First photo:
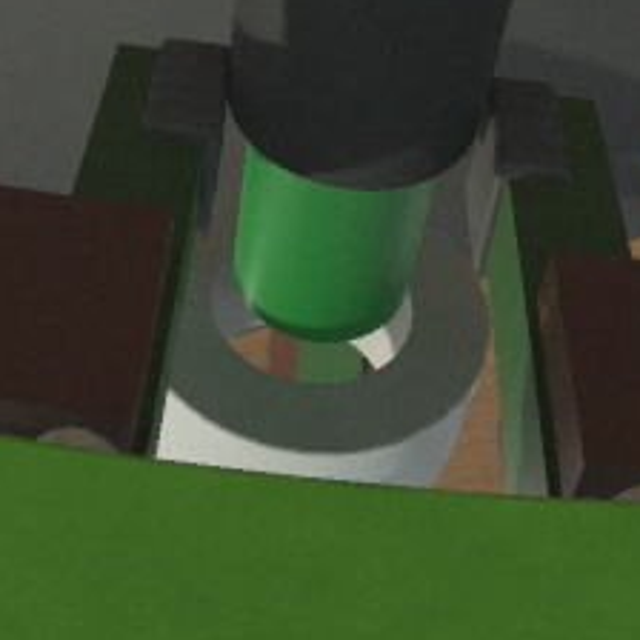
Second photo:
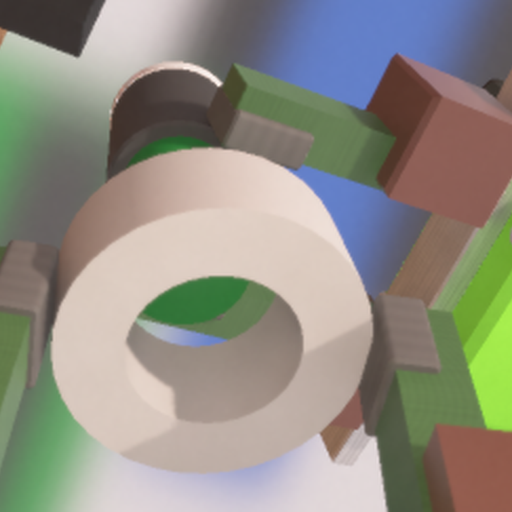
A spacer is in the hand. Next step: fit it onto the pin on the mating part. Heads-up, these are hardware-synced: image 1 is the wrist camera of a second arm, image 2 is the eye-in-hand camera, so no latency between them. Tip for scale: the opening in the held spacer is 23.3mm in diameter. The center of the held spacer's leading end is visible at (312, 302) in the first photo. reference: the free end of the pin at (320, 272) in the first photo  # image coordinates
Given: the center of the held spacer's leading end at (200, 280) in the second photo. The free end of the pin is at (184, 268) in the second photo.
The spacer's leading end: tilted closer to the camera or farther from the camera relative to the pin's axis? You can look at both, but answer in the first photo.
farther

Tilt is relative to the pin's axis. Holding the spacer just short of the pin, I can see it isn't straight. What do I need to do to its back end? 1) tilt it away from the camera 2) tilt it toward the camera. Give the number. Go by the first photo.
1

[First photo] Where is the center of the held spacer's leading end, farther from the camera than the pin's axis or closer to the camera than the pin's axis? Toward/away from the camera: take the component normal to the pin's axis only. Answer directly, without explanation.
closer

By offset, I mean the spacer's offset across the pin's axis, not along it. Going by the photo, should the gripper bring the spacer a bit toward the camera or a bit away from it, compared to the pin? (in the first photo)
A bit away from the camera, 2 mm.
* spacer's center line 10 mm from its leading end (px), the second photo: (207, 317)

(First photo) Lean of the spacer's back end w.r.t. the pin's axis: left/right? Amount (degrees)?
0°
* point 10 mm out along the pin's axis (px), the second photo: (187, 303)
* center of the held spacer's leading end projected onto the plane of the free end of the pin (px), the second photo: (199, 270)
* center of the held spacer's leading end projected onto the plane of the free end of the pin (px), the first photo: (315, 286)
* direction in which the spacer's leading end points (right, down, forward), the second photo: [-0.06, -0.42, 0.90]
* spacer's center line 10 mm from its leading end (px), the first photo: (301, 354)

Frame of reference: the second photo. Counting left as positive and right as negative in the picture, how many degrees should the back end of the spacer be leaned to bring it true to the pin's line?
2°
